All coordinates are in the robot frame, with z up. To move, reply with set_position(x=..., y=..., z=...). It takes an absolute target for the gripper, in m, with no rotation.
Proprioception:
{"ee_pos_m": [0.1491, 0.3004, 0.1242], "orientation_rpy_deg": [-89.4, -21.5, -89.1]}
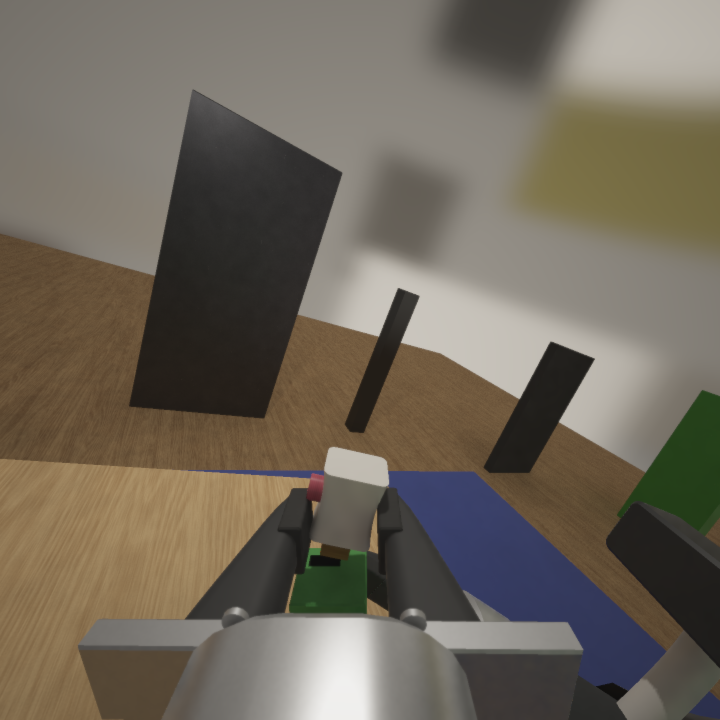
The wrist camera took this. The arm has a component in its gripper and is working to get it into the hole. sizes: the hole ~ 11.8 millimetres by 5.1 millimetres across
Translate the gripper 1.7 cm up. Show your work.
Now at [0.1491, 0.3004, 0.1242]
Move by [0.0000, 0.0000, 0.0170]
x: 0.1491 + 0.0000 = 0.1491
y: 0.3004 + 0.0000 = 0.3004
z: 0.1242 + 0.0170 = 0.1412
=> set_position(x=0.1491, y=0.3004, z=0.1412)
